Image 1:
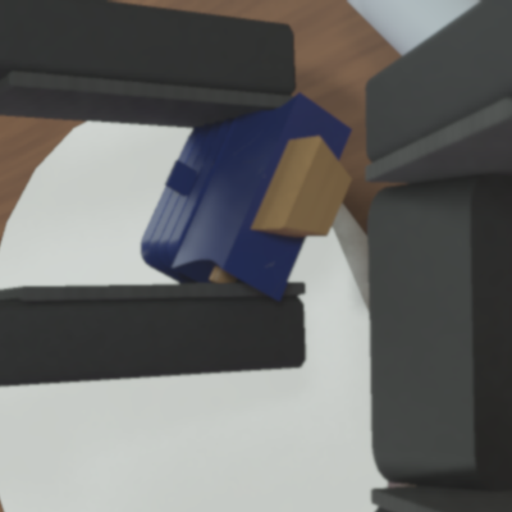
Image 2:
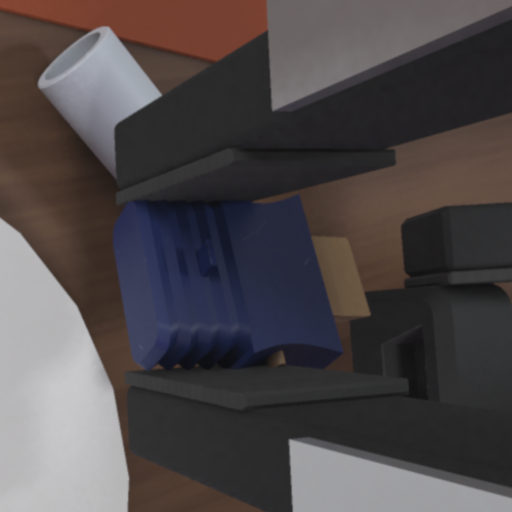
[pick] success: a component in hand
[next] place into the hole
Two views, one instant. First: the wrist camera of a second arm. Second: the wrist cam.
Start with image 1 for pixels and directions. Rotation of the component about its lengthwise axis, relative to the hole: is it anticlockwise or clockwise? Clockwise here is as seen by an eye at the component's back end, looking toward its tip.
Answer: anticlockwise

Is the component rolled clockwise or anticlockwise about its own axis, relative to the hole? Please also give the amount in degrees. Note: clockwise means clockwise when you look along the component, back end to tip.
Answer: anticlockwise, 25°

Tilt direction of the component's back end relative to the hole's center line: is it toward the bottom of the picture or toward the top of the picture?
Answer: up

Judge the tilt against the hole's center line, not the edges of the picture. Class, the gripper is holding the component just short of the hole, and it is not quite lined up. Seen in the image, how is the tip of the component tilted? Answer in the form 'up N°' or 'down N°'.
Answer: down 3°

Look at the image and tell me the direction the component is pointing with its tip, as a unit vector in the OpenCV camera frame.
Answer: [0.63, 0.06, -0.78]

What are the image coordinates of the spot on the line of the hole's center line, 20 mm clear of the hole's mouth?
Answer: x=288, y=309

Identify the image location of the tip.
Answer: x=321, y=194

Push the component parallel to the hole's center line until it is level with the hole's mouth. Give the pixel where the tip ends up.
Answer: x=395, y=184

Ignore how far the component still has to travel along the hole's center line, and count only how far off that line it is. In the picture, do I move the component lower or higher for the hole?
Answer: Move it lower in the picture.

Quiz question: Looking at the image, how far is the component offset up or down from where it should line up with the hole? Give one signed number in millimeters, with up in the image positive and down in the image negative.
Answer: +14.2 mm

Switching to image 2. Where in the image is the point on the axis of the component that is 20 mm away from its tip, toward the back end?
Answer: x=227, y=283

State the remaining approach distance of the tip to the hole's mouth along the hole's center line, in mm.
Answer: 12.1 mm

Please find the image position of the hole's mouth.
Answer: x=404, y=375

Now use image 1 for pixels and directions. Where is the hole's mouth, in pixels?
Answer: x=405, y=304

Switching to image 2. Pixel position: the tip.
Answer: x=348, y=287

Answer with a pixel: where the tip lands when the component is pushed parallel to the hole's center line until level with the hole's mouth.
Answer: x=404, y=284

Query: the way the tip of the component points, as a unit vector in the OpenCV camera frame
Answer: [0.93, 0.03, 0.38]

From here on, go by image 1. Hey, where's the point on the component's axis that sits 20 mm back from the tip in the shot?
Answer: x=240, y=199

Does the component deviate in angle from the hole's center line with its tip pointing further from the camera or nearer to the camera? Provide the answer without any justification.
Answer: nearer

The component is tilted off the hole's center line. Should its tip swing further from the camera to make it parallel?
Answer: yes

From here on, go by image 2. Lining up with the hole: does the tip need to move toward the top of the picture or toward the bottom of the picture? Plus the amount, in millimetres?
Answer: down, 14.0 mm
